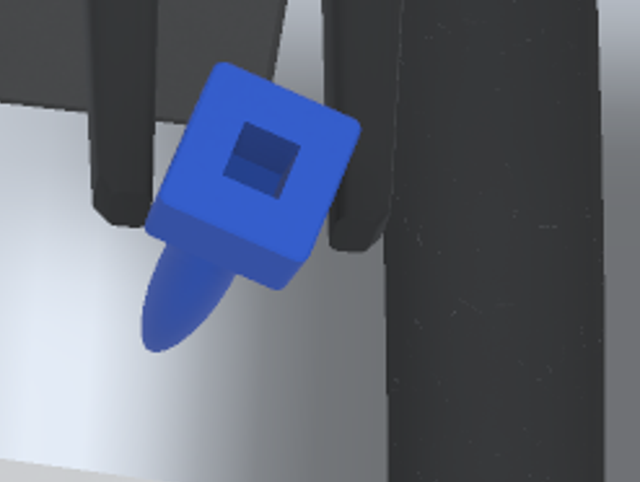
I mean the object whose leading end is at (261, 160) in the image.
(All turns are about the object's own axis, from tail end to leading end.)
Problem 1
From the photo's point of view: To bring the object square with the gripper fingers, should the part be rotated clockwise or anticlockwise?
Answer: Anticlockwise

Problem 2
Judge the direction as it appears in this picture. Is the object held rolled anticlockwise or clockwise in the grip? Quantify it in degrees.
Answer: 18° clockwise

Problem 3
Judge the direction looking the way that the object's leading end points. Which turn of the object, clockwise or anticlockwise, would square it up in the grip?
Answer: Clockwise

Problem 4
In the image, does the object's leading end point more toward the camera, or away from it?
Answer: Toward

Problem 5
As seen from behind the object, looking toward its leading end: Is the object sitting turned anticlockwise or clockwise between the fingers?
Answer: Anticlockwise
